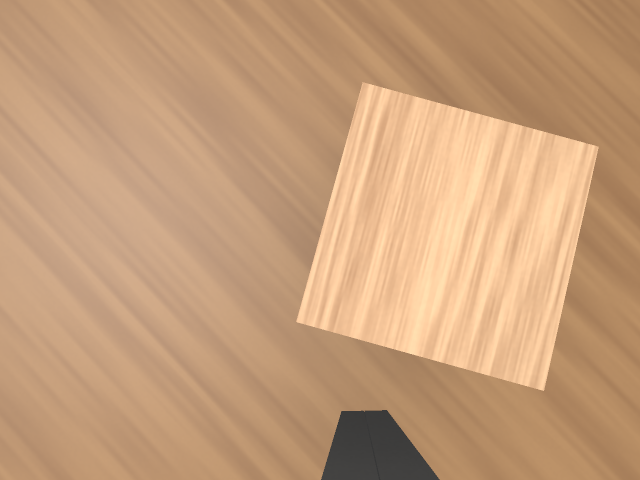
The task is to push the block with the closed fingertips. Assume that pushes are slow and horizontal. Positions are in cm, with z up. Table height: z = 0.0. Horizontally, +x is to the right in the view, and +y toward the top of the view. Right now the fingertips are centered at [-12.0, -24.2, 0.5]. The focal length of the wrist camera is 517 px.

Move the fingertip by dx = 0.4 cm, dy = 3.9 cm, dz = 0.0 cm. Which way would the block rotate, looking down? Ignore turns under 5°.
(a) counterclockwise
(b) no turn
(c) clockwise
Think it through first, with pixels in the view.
The push goes from [363, 439] to [380, 245].
In the view, it goes mostly up.
The center of mass is at [425, 243]. Projected to the push's height, it's at [412, 248].
The push's line passes left of the center of mass.
Pushing up, left of the center of mass, turns it clockwise.
Answer: c
